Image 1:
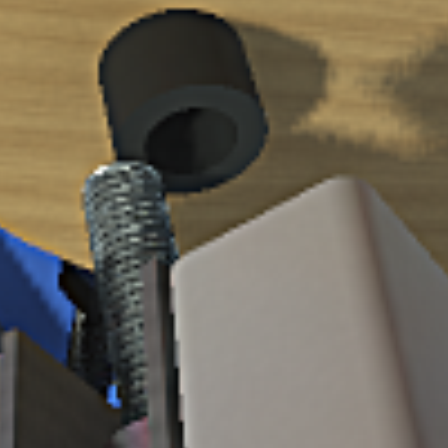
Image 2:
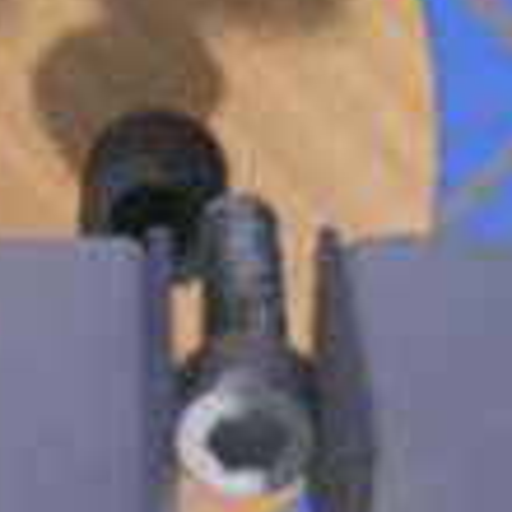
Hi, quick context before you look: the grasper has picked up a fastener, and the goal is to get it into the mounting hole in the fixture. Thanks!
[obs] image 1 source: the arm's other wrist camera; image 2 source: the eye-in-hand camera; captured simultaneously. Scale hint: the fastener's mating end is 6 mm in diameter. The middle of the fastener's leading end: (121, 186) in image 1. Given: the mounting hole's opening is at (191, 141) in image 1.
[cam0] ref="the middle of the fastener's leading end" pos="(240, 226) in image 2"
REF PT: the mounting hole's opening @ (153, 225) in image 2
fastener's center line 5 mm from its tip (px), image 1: (131, 238)
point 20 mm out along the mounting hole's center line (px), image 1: (250, 370)
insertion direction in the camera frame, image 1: [-0.13, -0.58, 0.80]
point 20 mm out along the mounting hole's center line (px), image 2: (145, 370)
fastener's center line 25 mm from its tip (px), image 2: (245, 415)
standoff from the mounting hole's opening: 0.1 mm
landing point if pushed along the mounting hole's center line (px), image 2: (240, 225)
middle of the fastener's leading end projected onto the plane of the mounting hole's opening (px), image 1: (121, 184)
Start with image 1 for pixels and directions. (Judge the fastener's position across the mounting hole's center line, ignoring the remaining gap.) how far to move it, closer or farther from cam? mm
closer, 2.8 mm
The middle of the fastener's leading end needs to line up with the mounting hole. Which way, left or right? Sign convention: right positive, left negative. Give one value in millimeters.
5.6
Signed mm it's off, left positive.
5.6 mm
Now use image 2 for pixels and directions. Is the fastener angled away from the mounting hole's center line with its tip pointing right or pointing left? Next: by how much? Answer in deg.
0 degrees
